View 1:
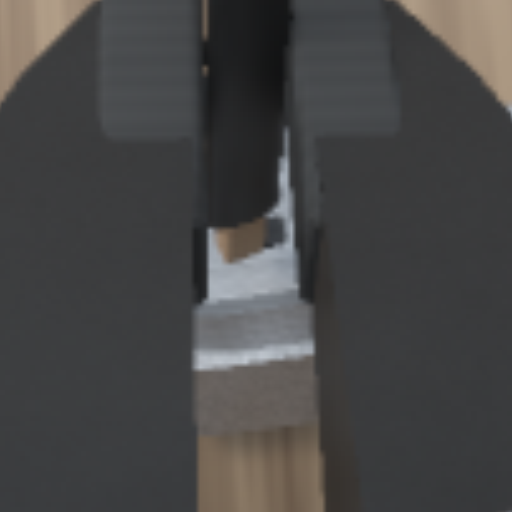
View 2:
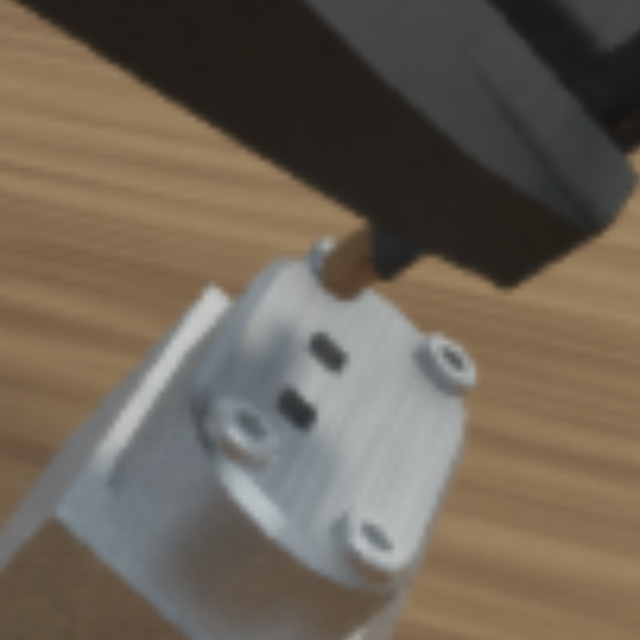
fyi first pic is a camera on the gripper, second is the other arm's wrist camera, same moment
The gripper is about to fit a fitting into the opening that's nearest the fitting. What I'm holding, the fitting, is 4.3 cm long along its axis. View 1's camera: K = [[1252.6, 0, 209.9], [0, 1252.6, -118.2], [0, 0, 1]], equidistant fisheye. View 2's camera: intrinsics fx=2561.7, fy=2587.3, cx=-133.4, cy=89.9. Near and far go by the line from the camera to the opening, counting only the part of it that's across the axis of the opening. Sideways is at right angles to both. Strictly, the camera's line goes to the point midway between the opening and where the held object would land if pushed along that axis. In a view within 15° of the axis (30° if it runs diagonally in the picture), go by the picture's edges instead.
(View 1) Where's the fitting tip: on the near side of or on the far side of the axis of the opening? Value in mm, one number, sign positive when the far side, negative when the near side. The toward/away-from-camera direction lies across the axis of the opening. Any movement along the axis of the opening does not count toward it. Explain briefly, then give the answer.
View 1: tip at [240, 247], opening at [263, 233]
View 2: tip at [334, 277], opening at [327, 352]
Let g be the gap along the axis, d the offset away from view 1's camera, and s the offset to the right in view 1
s ≈ -2.9 mm
In view 1 it looks -0.3 mm out along the axis: 0.49 g + 0.87 d + 0.02 s = -0.3
In view 2 it looks 5.1 mm out along the axis: 0.91 g + 0.19 d - 0.37 s = 5.1
Solving: g = 5.1 mm, d = -3.1 mm
So: -3.1

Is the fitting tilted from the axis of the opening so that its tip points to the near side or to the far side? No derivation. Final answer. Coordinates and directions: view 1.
Near side

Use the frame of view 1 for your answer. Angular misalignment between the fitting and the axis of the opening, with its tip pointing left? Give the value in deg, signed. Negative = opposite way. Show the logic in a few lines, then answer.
Tip at [240, 247]
30 mm back along its center line: [248, 47]
If it were straight, that would be at [158, 96]
The difference has a component of 102.9 px right
At about 11.7 px/mm, that's 102.9 / 11.7 = 8.8 mm
Its rear end leans asin(8.8 / 30) = 17° that way, so its tip points left
So: 17
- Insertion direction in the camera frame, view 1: [0.25, 0.66, 0.71]
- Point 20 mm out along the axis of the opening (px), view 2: [479, 197]
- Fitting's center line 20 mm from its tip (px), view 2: [496, 169]
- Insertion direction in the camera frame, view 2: [-0.56, 0.69, 0.46]
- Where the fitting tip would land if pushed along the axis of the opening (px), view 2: [297, 315]
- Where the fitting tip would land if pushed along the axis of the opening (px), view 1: [251, 267]

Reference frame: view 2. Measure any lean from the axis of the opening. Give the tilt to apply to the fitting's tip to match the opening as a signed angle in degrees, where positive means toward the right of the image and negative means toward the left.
+10°
